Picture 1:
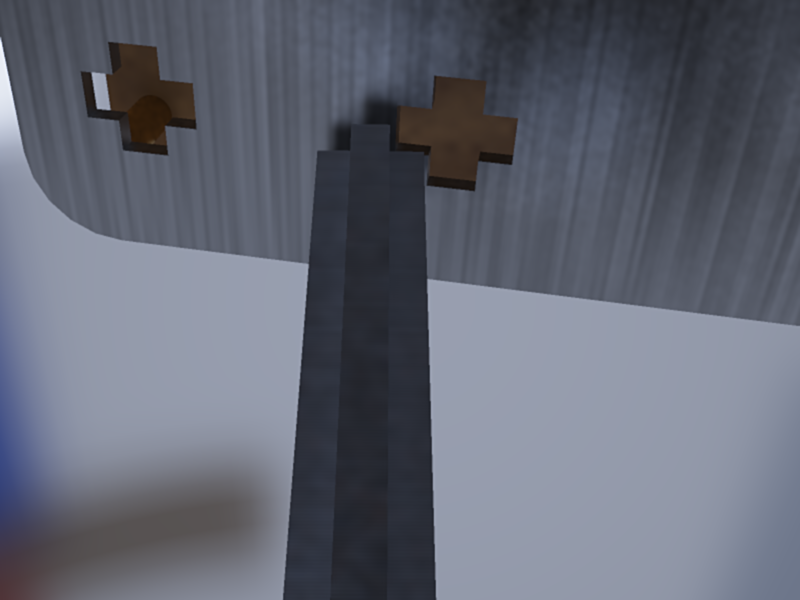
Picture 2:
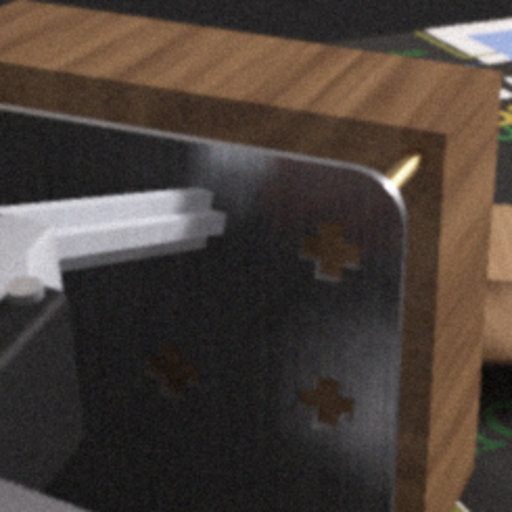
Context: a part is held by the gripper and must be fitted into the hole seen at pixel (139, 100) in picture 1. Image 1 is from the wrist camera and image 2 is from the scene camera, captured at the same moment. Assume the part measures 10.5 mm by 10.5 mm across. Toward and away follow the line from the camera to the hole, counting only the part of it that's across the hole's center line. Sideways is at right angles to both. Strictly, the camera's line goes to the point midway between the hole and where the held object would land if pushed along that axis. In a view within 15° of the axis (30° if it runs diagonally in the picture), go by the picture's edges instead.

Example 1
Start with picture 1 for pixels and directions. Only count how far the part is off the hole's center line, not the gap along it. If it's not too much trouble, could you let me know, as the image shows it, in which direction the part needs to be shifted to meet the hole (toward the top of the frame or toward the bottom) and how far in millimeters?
Toward the top of the frame, 4.4 mm

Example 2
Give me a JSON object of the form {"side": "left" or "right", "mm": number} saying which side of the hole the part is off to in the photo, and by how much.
{"side": "right", "mm": 24.5}

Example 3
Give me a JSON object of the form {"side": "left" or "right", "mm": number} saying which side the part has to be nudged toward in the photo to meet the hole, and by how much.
{"side": "left", "mm": 24.5}

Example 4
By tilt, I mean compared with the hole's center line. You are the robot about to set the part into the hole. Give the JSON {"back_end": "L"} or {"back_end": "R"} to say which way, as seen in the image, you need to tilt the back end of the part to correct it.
{"back_end": "L"}

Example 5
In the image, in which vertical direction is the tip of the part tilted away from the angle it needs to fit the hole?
Up

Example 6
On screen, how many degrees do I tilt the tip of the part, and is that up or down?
17°, down

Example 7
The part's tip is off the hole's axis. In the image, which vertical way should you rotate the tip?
Down
